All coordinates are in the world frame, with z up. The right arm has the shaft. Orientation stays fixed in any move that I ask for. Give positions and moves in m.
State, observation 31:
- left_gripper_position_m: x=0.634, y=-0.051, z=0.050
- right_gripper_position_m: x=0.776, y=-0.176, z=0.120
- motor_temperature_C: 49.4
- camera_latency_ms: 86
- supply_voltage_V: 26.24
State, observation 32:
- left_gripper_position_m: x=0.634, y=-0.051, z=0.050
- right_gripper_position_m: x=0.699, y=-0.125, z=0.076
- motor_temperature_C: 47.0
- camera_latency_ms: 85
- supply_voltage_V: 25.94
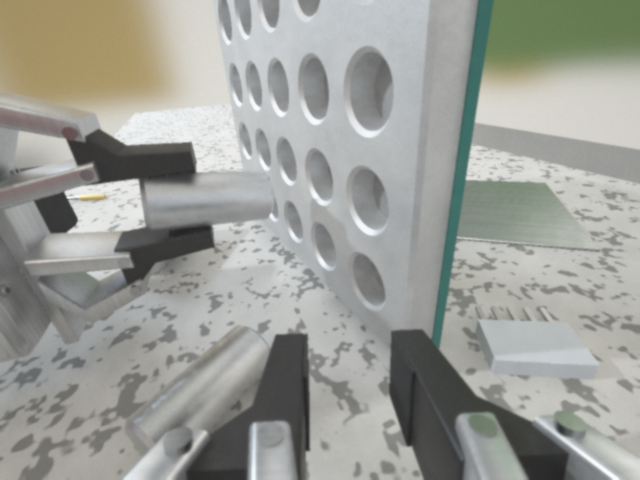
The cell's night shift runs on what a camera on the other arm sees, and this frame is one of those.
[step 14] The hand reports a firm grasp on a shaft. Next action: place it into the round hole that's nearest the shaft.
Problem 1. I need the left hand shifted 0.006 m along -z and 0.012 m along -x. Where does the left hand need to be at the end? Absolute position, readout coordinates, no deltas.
x=0.622, y=-0.051, z=0.044
